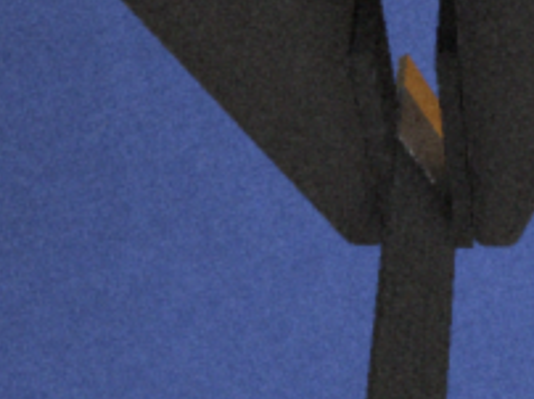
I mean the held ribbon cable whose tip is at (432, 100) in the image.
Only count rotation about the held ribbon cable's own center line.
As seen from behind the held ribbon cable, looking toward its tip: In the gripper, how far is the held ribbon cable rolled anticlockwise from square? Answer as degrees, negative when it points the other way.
25
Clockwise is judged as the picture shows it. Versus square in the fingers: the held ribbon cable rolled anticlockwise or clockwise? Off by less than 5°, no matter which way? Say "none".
Anticlockwise
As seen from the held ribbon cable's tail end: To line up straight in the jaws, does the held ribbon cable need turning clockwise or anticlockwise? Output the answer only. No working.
Clockwise
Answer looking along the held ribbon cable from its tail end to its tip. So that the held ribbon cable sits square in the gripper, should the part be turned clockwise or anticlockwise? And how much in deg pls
25° clockwise
